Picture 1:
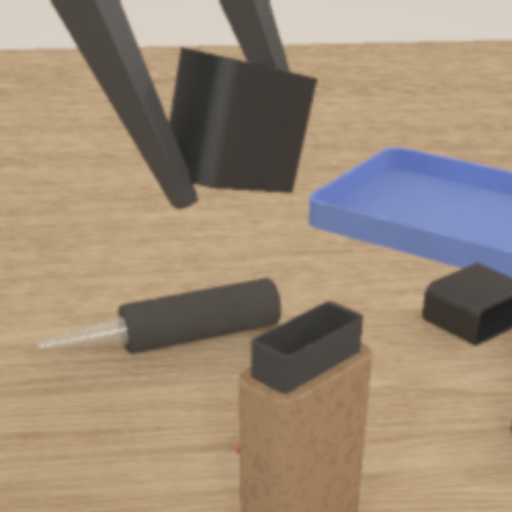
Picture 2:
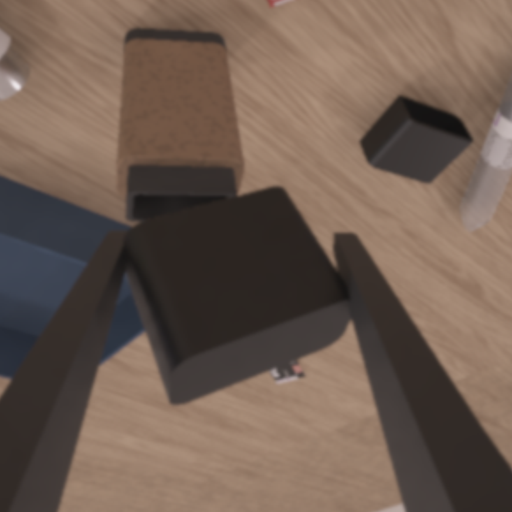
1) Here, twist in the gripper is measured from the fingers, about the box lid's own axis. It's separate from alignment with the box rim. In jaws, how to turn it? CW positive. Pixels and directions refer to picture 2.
-7°
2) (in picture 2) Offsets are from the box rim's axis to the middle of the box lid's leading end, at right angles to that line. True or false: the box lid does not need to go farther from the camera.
False
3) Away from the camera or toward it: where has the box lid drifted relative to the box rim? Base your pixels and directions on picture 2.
Toward it
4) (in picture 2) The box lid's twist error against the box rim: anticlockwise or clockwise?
The twist error is anticlockwise.
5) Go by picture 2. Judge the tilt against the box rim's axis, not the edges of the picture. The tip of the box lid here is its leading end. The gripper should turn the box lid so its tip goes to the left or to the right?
So the tip goes to the right.
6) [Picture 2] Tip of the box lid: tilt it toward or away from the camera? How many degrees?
Away, 2°
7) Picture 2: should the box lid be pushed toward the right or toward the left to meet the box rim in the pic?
toward the left
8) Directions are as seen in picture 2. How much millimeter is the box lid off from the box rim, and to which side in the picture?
6 mm to the right
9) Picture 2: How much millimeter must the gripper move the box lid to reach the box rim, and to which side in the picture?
6 mm to the left
